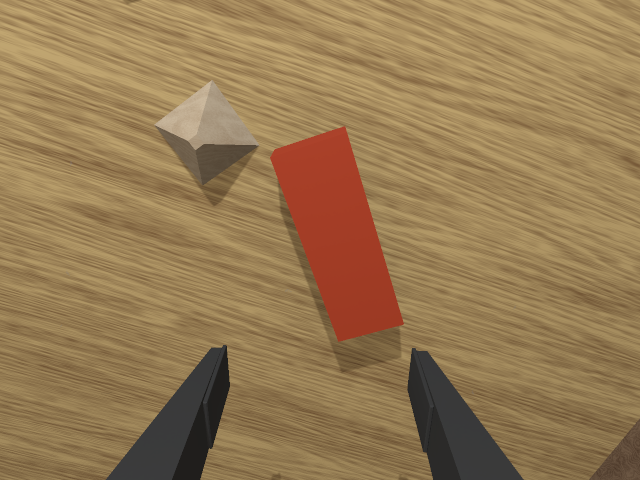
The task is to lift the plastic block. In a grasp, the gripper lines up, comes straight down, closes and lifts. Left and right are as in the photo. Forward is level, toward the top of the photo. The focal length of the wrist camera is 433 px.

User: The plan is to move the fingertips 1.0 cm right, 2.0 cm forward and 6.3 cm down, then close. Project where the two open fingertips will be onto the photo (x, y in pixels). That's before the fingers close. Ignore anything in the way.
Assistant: [275, 237] and [408, 239]

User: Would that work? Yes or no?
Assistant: Yes

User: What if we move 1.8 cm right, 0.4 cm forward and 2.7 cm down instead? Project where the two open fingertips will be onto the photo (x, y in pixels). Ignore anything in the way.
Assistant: [289, 311] and [445, 314]

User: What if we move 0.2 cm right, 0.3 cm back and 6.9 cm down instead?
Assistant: [261, 276] and [385, 278]

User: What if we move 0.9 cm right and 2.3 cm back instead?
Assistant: [259, 419] and [430, 421]

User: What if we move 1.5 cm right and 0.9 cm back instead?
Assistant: [274, 387] and [451, 390]

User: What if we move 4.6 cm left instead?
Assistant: [89, 365] and [269, 367]

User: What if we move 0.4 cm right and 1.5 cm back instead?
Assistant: [244, 400] and [418, 403]

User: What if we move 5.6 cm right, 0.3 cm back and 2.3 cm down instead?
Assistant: [391, 332] and [548, 335]
